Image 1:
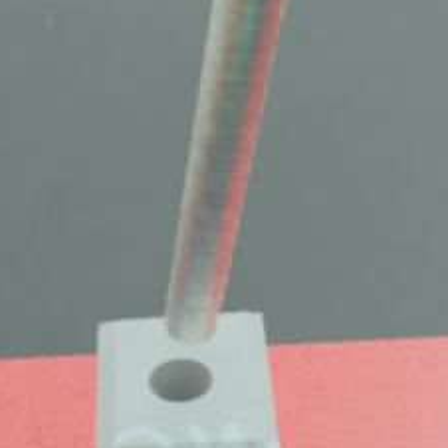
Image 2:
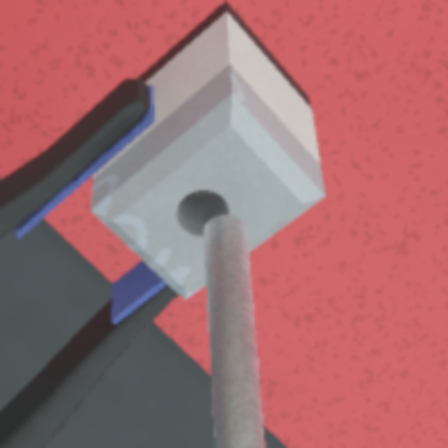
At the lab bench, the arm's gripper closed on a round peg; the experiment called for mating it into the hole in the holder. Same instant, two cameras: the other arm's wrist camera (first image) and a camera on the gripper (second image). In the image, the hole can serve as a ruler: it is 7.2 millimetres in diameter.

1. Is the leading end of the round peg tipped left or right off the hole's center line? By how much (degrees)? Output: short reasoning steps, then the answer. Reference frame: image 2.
Leading end at (225, 231)
30 mm back along its center line: (237, 406)
If it were straight, that would be at (232, 371)
The difference has a component of 4.0 px right
At about 8.52 px/mm, that's 4.0 / 8.52 = 0.5 mm
Its tail end leans asin(0.5 / 30) = 1° that way, so its leading end points left
=> 1 degree left

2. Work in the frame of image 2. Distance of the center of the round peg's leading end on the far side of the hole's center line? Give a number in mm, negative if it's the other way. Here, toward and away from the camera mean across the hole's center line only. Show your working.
Image 2: leading end at (225, 231), hole at (202, 213)
Image 1: leading end at (190, 325), hole at (180, 380)
Let g be the gap along the axis, d the offset away from image 2's camera, and s the offset to the right in image 2
s ≈ 2.9 mm
In image 2 it looks 2.4 mm out along the axis: 0.52 g + 0.86 d - 0.01 s = 2.4
In image 1 it looks 5.9 mm out along the axis: 0.73 g - 0.42 d + 0.53 s = 5.9
Solving: g = 5.6 mm, d = -0.6 mm
=> -0.6

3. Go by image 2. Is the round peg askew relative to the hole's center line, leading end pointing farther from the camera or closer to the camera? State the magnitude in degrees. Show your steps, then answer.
If it were straight, the round peg would be seen about 32° from end-on
It's seen about 43° from end-on
Its tail end leans 43 - 32 = 11° farther from the camera, so its leading end points closer to the camera
=> 11 degrees closer
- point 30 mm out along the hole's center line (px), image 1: (167, 140)
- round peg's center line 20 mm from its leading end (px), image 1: (216, 178)
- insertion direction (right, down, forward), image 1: [0.10, 0.66, 0.74]
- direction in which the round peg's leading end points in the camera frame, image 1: [-0.05, 0.58, 0.81]
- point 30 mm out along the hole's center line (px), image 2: (206, 346)
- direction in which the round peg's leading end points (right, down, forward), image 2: [-0.01, -0.84, 0.55]
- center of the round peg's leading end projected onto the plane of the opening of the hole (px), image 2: (223, 209)
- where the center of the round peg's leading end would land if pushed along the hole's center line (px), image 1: (191, 363)

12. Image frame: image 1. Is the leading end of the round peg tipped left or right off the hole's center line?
left

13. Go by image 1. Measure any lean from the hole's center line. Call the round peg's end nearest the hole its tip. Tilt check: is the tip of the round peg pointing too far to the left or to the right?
left
